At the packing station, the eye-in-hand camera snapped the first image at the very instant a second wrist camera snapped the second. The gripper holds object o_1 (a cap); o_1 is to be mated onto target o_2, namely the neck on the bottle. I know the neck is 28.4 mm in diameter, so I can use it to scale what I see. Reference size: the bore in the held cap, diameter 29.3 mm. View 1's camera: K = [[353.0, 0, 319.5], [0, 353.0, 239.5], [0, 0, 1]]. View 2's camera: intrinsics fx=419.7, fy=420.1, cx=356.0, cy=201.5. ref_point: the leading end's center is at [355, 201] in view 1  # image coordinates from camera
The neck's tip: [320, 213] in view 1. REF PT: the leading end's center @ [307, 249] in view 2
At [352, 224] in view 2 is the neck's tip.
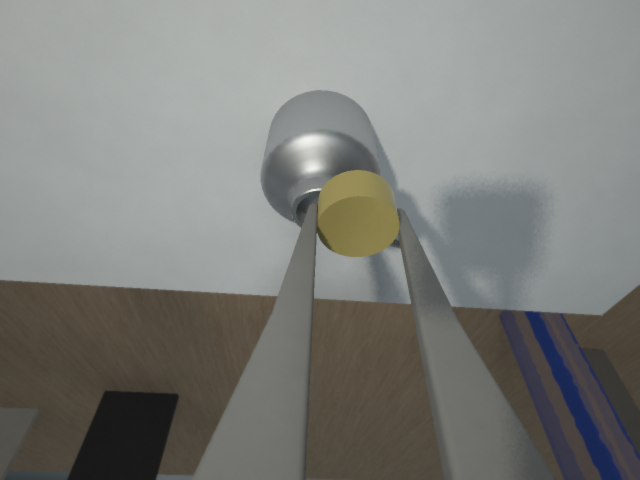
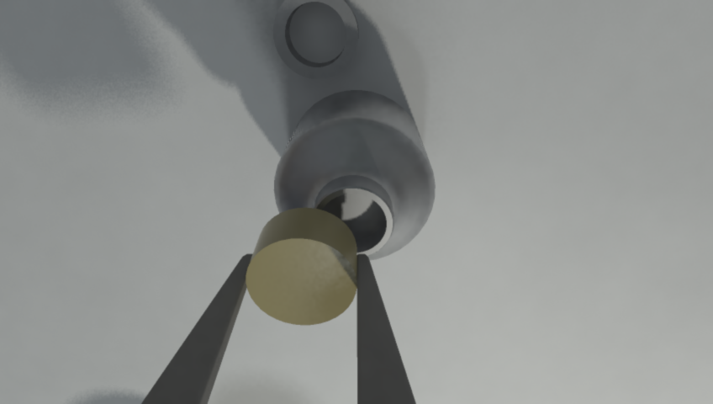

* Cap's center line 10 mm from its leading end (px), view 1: [356, 216]
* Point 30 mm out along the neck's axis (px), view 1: [320, 261]
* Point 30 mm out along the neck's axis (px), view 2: [349, 279]
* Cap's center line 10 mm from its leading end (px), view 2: [304, 267]
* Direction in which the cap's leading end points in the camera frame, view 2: [0.00, -0.48, 0.88]
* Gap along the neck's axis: 1.8 mm
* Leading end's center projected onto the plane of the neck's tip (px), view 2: [308, 247]
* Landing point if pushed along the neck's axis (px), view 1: [355, 199]

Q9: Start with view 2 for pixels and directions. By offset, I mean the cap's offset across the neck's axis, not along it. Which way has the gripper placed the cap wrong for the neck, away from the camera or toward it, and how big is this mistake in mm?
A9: Away from the camera, 11.5 mm.

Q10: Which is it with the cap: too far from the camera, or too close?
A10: Too far from the camera, 11.5 mm.

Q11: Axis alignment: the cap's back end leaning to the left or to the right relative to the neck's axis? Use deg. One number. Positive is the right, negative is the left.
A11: 1

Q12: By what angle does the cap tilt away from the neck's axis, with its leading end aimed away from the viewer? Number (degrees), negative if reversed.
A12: -2

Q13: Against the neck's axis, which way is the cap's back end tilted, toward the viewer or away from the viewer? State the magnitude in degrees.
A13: 2 degrees away

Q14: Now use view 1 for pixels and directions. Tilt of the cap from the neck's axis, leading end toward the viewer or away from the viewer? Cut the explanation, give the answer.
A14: Away

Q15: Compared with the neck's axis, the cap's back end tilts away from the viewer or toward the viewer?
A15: Toward

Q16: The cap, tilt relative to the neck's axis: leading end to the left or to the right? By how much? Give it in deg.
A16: 1 degree right

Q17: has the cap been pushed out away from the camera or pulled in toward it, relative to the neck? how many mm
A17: pulled in toward the camera, 7.4 mm

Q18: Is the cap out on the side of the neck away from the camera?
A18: No
